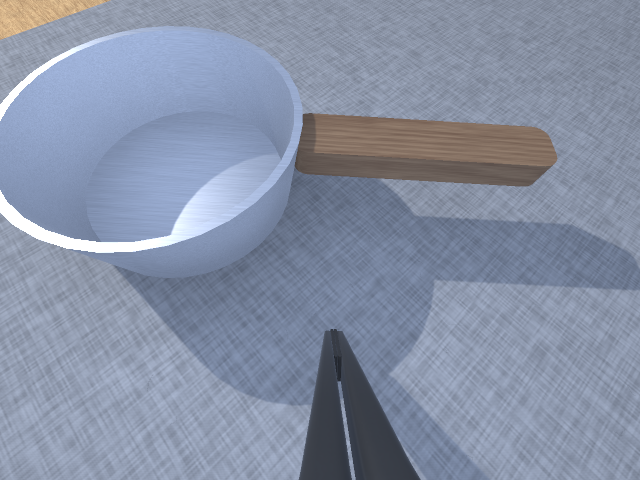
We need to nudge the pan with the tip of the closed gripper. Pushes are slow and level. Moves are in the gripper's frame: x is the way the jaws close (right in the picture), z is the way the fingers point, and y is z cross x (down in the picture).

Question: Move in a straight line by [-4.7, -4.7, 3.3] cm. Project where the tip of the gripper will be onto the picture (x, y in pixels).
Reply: [230, 210]

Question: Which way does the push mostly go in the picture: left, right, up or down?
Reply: up

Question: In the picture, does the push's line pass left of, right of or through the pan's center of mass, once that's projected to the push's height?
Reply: Through it

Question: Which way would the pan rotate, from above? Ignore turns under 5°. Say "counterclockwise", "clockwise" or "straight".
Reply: straight

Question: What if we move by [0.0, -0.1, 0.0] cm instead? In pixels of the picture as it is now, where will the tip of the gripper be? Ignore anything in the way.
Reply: [333, 337]
